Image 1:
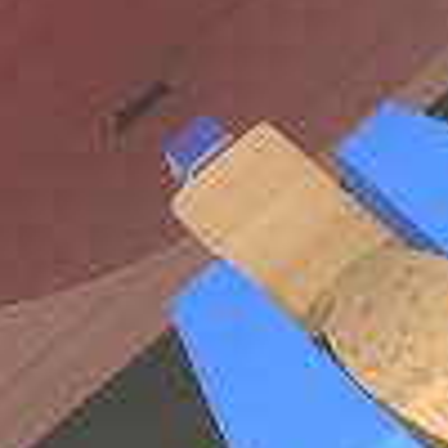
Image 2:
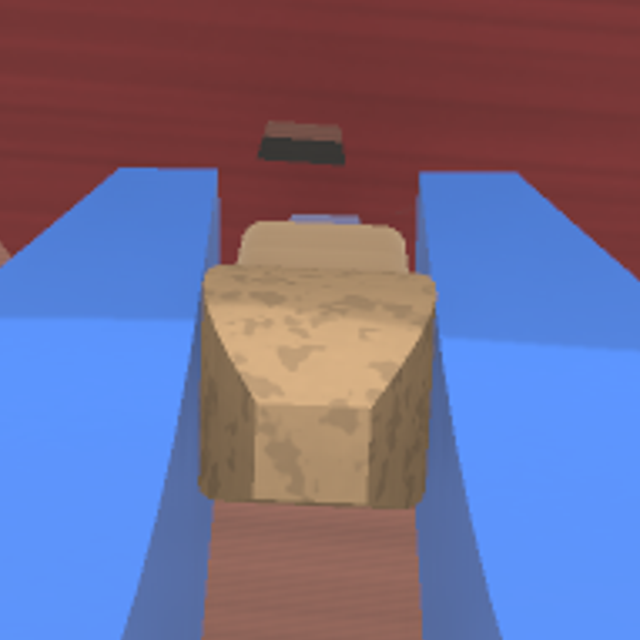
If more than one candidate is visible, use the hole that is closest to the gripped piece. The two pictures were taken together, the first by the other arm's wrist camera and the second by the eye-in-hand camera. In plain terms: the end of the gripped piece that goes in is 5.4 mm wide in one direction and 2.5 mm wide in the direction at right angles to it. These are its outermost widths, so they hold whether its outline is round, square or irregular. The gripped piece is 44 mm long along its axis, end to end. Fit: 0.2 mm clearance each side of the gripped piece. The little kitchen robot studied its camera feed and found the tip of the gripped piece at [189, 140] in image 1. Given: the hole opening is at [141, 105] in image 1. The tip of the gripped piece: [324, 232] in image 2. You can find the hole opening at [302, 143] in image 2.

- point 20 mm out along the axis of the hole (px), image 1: [313, 281]
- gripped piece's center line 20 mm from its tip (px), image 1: [336, 274]
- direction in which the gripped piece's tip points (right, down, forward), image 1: [-0.61, -0.59, 0.53]
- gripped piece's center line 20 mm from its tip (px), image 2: [320, 312]
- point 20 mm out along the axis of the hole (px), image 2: [294, 319]
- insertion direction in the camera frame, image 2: [0.01, -0.54, 0.84]
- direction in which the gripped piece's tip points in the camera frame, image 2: [0.01, -0.23, 0.97]
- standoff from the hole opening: 2.5 mm
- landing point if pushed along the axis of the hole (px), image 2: [325, 213]
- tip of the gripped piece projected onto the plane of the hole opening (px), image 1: [169, 119]
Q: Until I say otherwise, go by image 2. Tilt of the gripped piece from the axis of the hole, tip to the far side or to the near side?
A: far side
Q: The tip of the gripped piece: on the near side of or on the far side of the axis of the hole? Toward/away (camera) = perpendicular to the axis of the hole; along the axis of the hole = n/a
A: far side
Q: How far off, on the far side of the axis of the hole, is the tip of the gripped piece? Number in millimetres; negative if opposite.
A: 5.3
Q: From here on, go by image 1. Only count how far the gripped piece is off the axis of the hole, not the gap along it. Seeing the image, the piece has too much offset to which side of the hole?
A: The right
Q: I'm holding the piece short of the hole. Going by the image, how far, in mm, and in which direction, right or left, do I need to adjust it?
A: 0.8 mm, left
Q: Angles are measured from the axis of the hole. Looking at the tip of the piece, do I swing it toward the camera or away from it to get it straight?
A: Toward
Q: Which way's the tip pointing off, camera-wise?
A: Away from the camera.
